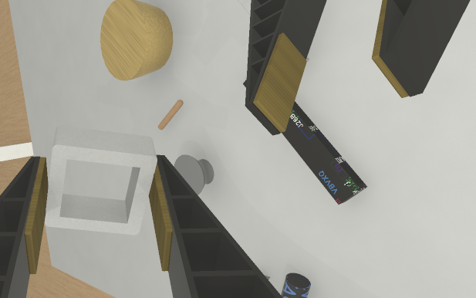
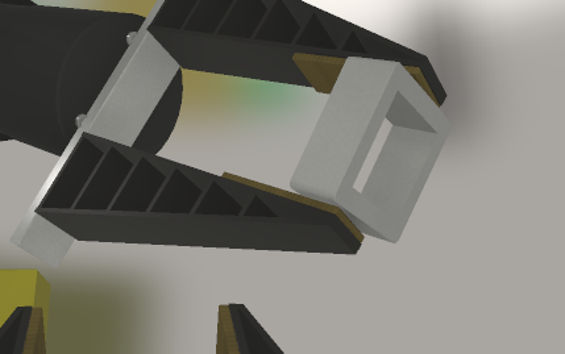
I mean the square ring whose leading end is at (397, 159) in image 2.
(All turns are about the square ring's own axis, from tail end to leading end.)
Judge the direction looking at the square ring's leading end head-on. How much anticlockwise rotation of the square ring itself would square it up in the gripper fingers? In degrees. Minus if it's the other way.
-9
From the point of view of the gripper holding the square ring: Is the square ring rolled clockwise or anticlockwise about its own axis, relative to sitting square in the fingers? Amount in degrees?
clockwise, 9 deg
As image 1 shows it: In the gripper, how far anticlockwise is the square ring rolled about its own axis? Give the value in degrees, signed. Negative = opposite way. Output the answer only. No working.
-9
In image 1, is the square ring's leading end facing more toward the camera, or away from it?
away
